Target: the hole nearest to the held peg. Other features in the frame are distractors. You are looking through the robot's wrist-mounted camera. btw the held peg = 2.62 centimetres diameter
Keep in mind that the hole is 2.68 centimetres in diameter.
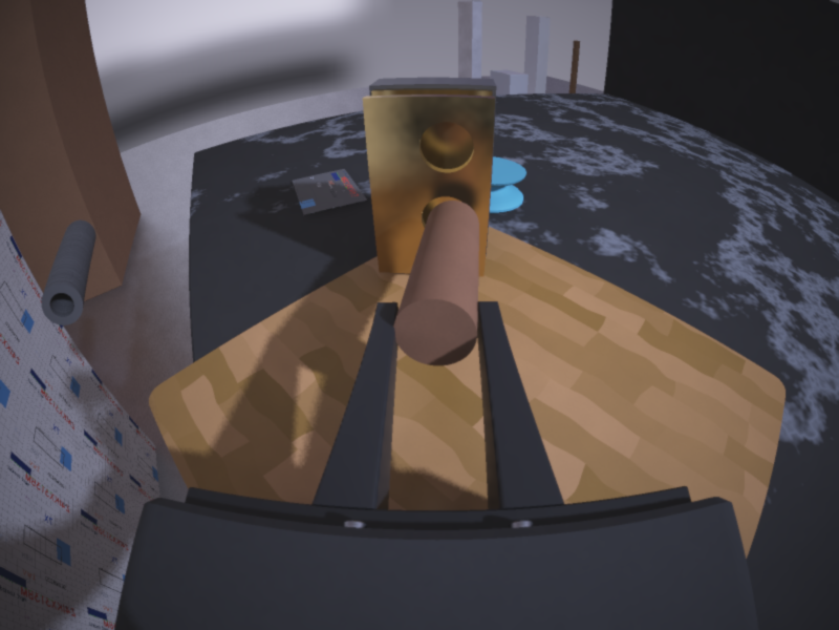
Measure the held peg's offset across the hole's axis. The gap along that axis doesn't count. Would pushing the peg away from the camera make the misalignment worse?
No
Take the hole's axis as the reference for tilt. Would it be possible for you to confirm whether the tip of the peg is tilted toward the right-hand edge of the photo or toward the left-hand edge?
It is tilted toward the right-hand edge.
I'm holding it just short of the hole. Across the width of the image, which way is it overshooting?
To the right.
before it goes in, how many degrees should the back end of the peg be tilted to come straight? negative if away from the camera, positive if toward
-7°
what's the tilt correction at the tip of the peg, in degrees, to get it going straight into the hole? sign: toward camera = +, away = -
+7°
